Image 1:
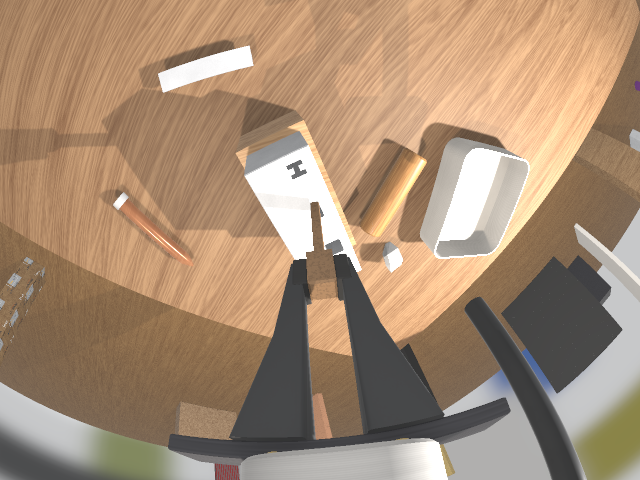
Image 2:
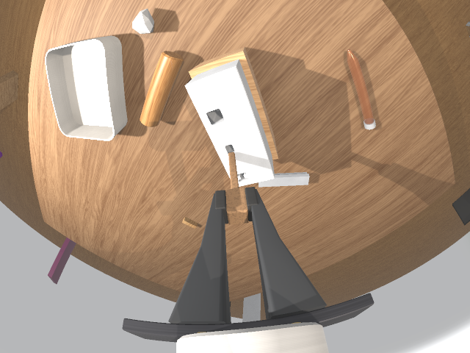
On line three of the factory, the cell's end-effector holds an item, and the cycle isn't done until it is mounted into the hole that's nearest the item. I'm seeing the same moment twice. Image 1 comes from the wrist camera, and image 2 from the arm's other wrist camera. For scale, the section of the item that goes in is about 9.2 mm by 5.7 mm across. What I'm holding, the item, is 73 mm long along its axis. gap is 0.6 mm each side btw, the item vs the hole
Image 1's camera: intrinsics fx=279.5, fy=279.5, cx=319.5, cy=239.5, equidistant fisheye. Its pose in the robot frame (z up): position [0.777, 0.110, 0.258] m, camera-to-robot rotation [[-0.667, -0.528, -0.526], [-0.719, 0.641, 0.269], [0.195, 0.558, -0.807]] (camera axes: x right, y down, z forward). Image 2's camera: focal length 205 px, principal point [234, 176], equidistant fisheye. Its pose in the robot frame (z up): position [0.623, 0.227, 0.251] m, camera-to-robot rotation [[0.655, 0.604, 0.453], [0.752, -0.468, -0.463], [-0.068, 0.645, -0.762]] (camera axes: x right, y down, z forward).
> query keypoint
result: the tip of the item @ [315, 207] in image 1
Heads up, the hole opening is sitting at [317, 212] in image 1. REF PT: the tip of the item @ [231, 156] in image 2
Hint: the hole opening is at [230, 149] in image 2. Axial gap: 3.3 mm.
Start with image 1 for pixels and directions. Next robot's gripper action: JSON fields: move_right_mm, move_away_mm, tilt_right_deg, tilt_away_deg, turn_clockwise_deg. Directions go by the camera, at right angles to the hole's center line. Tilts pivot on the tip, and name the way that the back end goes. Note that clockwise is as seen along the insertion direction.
{"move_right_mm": 0.3, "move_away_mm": 5.6, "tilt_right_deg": 8, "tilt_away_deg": 0, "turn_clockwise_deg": -15}
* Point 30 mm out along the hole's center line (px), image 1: [326, 236]
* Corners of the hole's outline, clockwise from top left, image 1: [309, 208], [319, 203], [324, 216], [315, 220]
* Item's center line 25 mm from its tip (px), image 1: [317, 230]
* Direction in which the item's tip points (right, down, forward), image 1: [-0.06, -0.61, 0.79]
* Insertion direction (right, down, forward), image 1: [-0.20, -0.56, 0.81]
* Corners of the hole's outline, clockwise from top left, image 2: [224, 146], [231, 144], [235, 153], [228, 155]
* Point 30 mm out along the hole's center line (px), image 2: [226, 170]
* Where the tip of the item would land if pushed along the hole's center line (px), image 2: [232, 154]
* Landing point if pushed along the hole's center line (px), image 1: [314, 205]
